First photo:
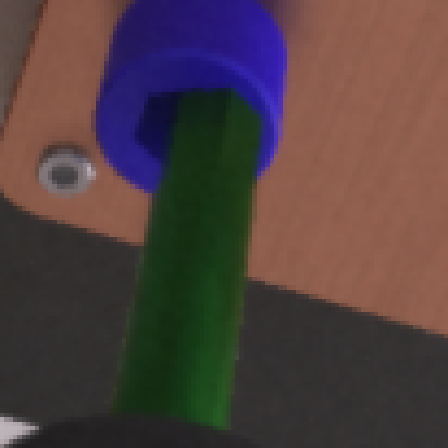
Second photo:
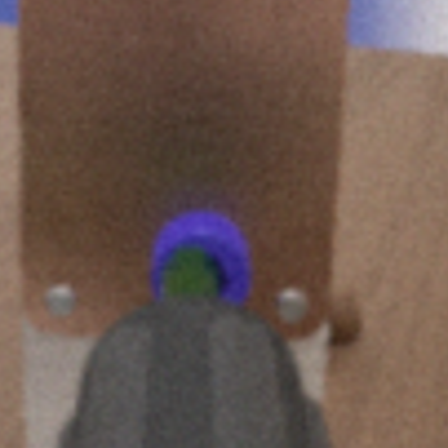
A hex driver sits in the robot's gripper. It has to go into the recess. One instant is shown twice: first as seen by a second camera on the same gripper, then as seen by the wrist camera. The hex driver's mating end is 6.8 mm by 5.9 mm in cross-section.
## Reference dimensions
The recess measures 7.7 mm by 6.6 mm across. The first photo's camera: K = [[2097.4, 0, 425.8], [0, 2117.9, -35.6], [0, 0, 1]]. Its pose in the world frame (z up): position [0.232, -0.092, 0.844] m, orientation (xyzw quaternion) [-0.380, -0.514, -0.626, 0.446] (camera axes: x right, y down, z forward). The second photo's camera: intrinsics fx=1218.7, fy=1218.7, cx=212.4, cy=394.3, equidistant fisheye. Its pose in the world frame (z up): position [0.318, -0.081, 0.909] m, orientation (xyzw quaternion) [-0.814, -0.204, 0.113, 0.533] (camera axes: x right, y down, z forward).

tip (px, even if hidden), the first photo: [216, 121]
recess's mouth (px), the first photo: [186, 130]
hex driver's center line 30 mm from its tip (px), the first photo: [167, 425]
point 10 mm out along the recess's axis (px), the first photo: [171, 219]
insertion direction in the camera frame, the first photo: [0.00, -0.51, 0.86]
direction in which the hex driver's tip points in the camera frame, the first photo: [0.01, -0.51, 0.86]
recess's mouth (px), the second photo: [201, 280]
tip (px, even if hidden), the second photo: [189, 267]
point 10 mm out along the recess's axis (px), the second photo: [202, 306]
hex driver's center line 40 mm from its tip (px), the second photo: [191, 396]
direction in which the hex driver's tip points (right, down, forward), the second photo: [-0.02, -0.41, 0.91]
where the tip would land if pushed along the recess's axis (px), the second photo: [189, 267]
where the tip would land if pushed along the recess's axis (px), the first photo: [216, 120]

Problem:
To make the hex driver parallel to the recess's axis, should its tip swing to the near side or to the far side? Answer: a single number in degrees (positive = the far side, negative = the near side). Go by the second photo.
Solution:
0

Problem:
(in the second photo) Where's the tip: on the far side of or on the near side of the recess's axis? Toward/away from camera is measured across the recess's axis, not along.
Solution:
near side
